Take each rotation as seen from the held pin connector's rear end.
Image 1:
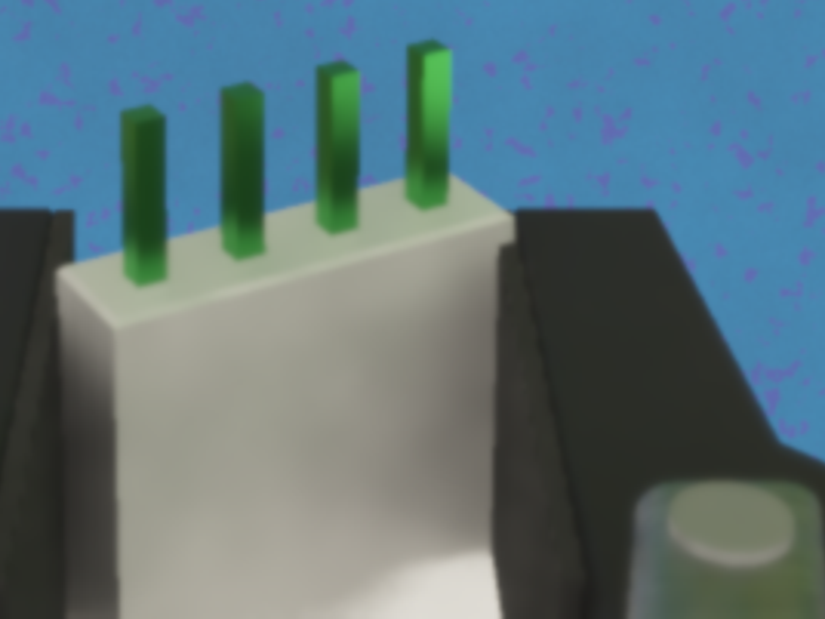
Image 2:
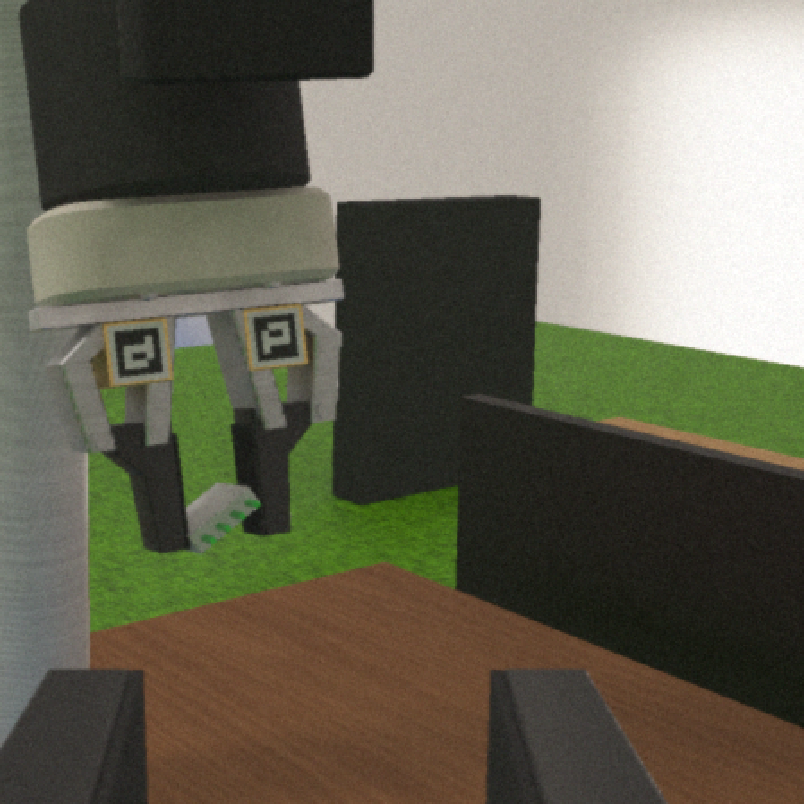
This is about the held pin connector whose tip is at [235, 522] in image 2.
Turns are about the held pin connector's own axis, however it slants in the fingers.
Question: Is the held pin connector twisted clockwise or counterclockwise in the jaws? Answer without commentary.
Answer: clockwise

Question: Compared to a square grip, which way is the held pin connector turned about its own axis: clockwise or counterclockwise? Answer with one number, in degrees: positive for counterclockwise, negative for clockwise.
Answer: -30

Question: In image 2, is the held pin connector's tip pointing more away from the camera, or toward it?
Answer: toward
